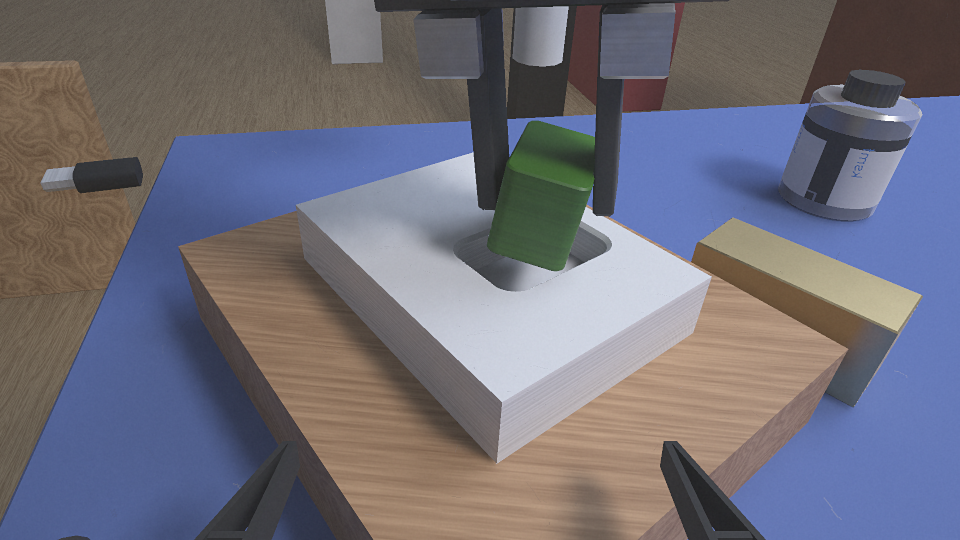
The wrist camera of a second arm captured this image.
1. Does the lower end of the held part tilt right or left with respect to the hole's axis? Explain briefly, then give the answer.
Lower end at (534, 230)
20 mm back along its center line: (550, 176)
If it were straight, that would be at (540, 174)
The difference has a component of 10.3 px right
At about 3.3 px/mm, that's 10.3 / 3.3 = 3.1 mm
Its back end leans asin(3.1 / 20) = 9° that way, so its lower end points left
Final answer: Left
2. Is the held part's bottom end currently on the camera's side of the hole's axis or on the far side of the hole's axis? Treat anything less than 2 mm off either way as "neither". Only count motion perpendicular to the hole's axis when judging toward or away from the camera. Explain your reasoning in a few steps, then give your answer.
Lower end at (534, 230), hole at (533, 245)
Gap along the axis ≈ 5.1 mm
Pushed straight in, it lands at (532, 243)
Its miss has a component of 1.9 px away from the camera
Scale that way ≈ 1.65 px/mm
Offset = 1.9 / 1.65 = 1.2 mm
Final answer: neither
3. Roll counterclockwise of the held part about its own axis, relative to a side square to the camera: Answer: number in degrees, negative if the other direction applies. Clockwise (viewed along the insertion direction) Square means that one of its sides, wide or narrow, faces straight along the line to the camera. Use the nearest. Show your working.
Across its lower end, its midline runs from (499, 220) to (568, 241)
Square to the camera, that would run from (499, 220) to (568, 240)
So it's rolled about 1° clockwise
Final answer: -1
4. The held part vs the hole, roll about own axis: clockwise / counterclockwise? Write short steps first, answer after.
Across its lower end, its midline runs from (499, 220) to (568, 241)
Matched to the hole, that would run from (511, 212) to (558, 249)
So it's rolled about 37° counterclockwise
Final answer: Counterclockwise
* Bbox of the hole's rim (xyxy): [449, 206, 616, 294]
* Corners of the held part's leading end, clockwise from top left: (511, 194), (575, 213), (560, 273), (485, 250)
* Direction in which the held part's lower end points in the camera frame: [-0.19, 0.79, 0.58]
